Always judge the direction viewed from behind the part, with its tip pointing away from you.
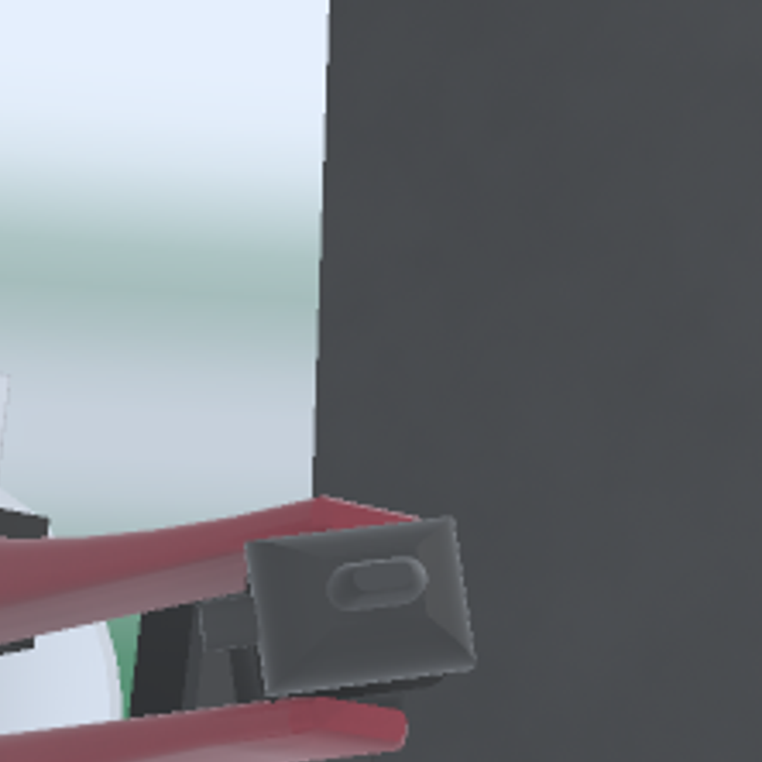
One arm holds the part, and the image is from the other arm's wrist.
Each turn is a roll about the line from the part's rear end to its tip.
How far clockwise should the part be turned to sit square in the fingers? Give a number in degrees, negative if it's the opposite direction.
-14
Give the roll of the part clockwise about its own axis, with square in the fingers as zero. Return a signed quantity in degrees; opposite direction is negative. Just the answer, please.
14
